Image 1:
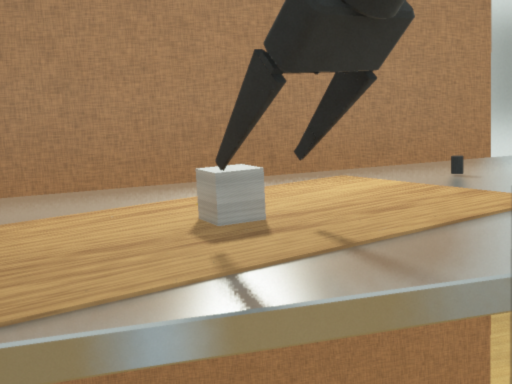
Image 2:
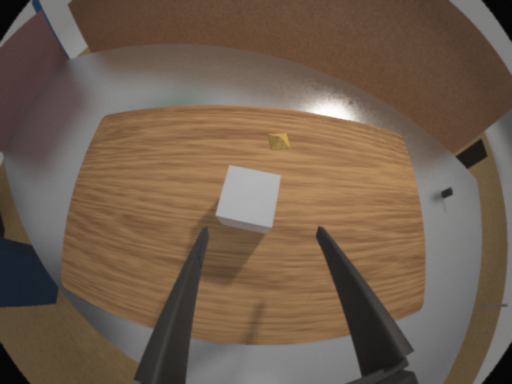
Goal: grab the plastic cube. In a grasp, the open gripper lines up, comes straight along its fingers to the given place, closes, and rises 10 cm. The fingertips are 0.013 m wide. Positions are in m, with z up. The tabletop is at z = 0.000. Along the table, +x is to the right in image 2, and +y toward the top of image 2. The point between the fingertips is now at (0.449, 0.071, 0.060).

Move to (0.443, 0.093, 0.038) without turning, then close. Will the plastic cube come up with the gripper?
Yes

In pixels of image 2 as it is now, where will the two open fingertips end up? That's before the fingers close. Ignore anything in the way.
(207, 212) and (301, 212)

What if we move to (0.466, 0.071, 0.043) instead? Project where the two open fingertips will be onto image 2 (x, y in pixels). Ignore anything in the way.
(229, 234) and (326, 232)

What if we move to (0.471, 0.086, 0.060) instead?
(234, 215) and (337, 213)

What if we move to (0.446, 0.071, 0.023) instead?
(212, 236) and (301, 235)

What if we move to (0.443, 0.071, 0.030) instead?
(208, 235) and (301, 234)

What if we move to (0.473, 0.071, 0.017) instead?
(238, 237) and (322, 235)

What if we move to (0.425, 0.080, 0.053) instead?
(184, 221) and (288, 222)

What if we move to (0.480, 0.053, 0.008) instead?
(245, 254) and (325, 250)
